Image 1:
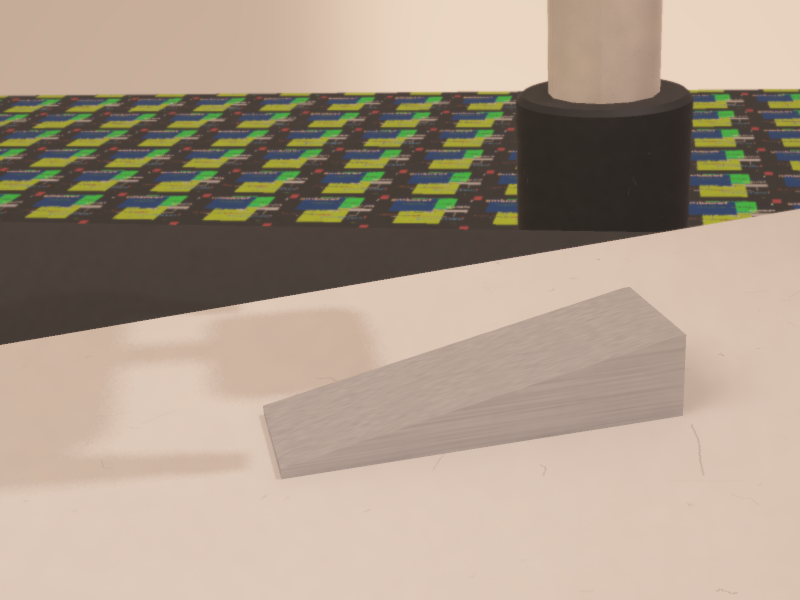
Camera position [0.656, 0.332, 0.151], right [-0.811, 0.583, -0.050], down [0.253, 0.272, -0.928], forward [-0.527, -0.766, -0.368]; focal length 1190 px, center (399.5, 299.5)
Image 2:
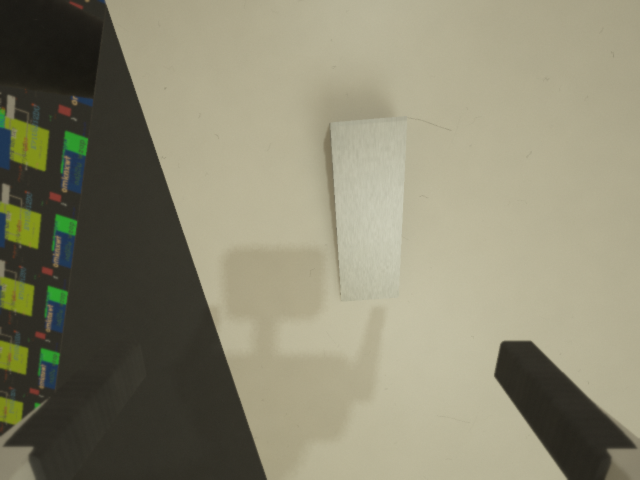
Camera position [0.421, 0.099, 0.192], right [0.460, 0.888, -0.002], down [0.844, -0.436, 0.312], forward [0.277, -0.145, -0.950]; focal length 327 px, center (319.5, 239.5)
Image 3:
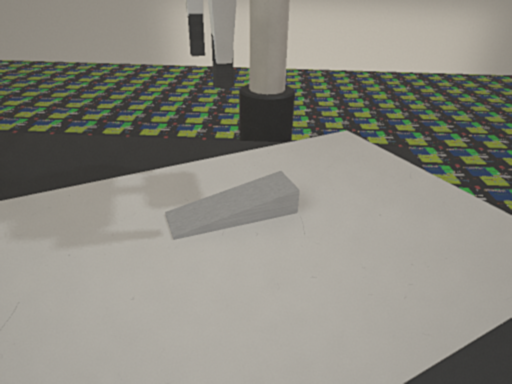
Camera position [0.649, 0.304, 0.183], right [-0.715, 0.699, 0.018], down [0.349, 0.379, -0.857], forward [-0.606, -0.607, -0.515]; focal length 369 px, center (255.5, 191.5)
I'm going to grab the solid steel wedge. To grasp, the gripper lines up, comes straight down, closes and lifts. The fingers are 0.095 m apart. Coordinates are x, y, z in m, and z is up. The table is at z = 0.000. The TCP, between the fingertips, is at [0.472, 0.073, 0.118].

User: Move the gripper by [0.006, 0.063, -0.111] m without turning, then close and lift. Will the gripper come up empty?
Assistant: Yes.

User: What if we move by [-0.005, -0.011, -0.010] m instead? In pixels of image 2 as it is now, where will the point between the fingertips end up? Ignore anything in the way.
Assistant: [279, 337]

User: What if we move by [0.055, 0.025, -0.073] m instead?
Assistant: [412, 326]
